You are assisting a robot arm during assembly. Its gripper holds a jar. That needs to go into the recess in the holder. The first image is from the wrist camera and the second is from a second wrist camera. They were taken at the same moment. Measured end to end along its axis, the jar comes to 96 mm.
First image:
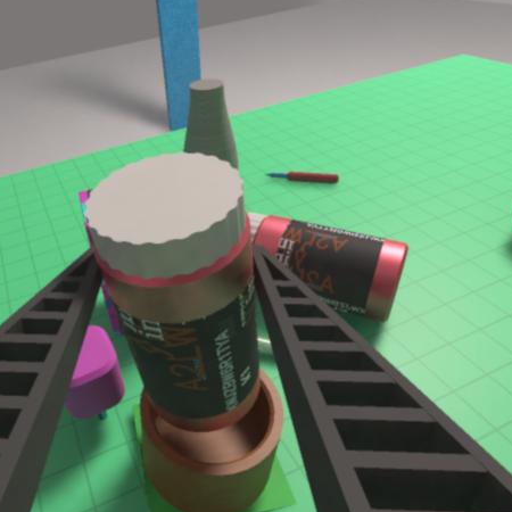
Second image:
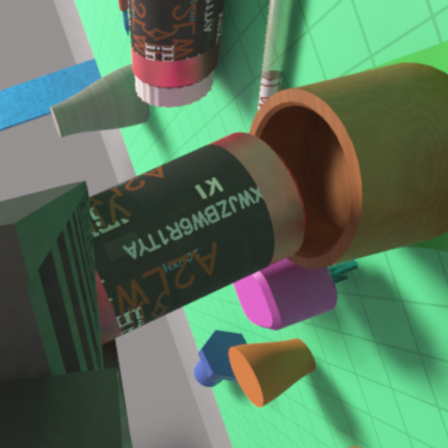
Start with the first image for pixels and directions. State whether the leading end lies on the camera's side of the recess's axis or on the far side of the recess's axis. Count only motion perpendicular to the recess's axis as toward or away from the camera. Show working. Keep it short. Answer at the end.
The first image: leading end at (202,380), recess at (210,403)
The second image: leading end at (260,194), recess at (291,182)
Let g be the gap along the axis, d the offset away from the first image's camera, and s the offset to the right in the first image
s ≈ -4.2 mm
In the first image it looks 8.7 mm out along the axis: 0.56 g + 0.83 d + 0.02 s = 8.7
In the second image it looks 10.4 mm out along the axis: 0.85 g + 0.47 d - 0.25 s = 10.4
Solving: g = 8.2 mm, d = 5.0 mm
Answer: far side
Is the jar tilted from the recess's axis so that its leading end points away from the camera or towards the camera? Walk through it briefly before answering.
If it were straight, the jar would be seen about 37° from end-on
It's seen about 33° from end-on
Its tail end leans 37 - 33 = 4° towards the camera, so its leading end points away from the camera
Answer: away
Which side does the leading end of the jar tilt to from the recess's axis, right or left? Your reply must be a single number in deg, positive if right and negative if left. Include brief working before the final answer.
Leading end at (202,380)
50 mm back along its center line: (185,300)
If it were straight, that would be at (208,293)
The difference has a component of 21.8 px left
At about 2.82 px/mm, that's 21.8 / 2.82 = 7.7 mm
Its tail end leans asin(7.7 / 50) = 9° that way, so its leading end points right
Answer: 9
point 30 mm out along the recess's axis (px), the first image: (214,357)
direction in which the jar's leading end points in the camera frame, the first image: [0.18, 0.75, 0.64]
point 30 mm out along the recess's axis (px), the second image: (209,203)
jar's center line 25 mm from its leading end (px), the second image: (198,223)
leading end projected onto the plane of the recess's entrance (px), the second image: (282,189)
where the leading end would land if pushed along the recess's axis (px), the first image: (201,391)
